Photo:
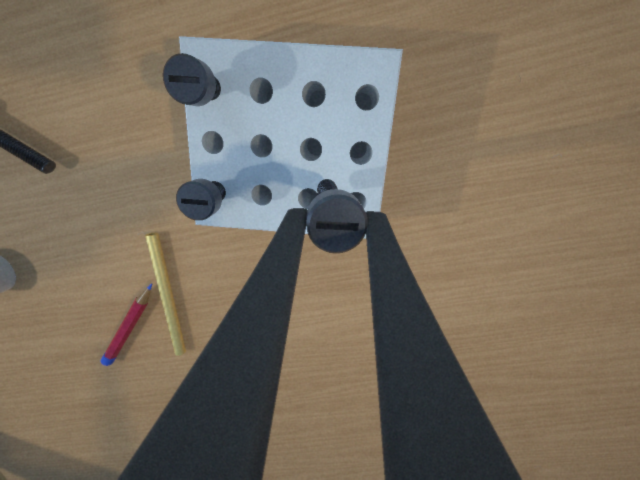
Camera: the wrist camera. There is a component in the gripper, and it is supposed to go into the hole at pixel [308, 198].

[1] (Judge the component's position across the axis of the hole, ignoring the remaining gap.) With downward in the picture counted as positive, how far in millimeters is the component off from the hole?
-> -8 mm

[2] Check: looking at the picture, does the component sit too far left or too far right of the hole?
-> Too far right

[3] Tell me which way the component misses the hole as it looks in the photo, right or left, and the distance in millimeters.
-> Right, 10 millimeters

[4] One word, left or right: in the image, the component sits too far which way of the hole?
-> right

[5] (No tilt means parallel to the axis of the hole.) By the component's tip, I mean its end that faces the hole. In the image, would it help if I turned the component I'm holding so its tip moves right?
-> Yes

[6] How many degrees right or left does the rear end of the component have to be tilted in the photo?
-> 5.5° left.

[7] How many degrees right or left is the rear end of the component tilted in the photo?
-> 5.5° right.
